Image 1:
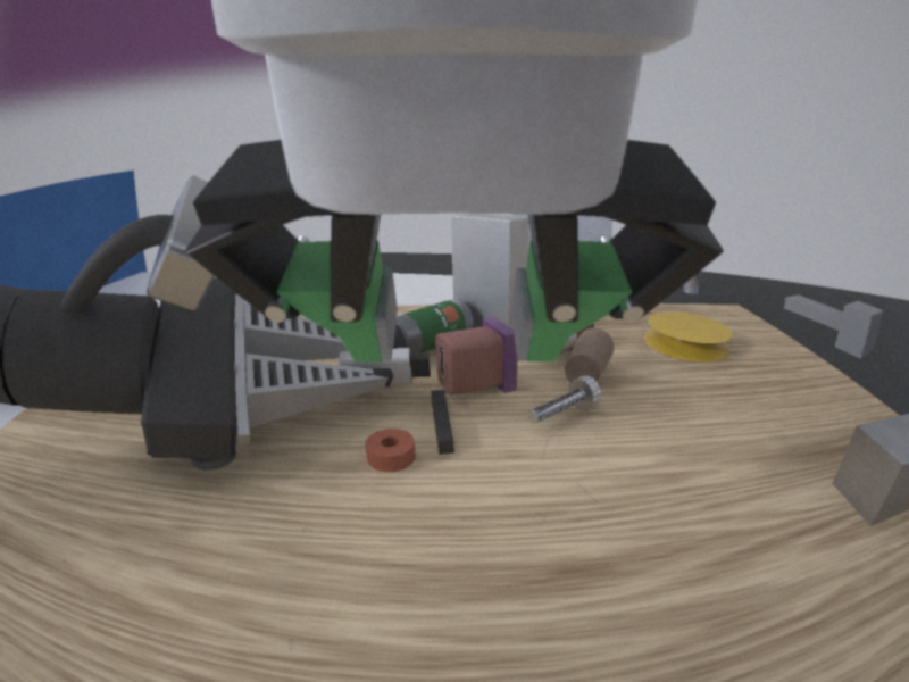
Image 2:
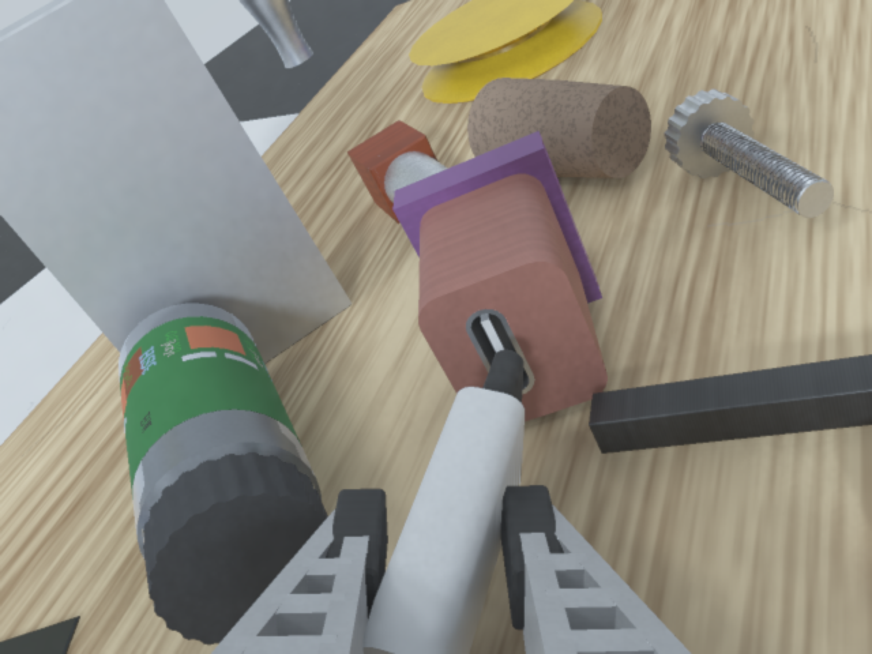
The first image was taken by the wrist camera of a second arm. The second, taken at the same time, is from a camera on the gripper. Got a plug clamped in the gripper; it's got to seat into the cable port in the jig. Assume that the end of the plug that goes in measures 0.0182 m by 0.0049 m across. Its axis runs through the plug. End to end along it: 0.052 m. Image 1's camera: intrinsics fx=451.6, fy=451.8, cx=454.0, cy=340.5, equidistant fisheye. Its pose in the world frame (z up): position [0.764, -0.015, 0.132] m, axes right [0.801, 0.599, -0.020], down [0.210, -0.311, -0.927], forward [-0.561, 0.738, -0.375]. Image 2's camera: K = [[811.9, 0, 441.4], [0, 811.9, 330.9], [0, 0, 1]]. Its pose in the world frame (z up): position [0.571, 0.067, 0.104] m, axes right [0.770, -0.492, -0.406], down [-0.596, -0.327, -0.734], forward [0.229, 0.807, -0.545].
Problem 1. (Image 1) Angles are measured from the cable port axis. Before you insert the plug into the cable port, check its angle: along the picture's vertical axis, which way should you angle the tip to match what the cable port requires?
Up

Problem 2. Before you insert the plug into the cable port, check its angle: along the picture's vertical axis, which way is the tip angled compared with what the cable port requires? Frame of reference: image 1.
Down

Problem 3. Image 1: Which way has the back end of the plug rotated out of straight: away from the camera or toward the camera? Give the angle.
Away from the camera, 19°

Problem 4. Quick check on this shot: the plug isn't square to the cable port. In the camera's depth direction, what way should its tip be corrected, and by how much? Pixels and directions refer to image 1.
Away from the camera, 19°

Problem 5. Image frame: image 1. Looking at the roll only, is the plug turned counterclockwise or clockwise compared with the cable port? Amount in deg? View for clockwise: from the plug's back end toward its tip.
23° clockwise
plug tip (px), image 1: [429, 365]
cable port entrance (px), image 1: [442, 362]
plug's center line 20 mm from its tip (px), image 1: [396, 366]
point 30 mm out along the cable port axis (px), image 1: [393, 370]
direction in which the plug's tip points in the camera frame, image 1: [1.00, -0.03, 0.00]
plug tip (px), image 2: [508, 386]
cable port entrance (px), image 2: [500, 354]
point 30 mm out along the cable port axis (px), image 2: [515, 480]
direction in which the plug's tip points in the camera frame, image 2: [0.31, -0.68, 0.67]
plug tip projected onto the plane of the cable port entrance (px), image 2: [505, 356]
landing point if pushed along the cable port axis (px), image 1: [442, 363]

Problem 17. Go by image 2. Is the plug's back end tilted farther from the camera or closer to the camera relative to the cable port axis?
farther

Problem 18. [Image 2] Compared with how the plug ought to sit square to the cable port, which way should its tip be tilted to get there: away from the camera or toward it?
Away from the camera

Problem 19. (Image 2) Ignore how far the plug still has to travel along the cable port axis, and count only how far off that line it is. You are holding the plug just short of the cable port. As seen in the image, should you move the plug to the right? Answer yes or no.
No
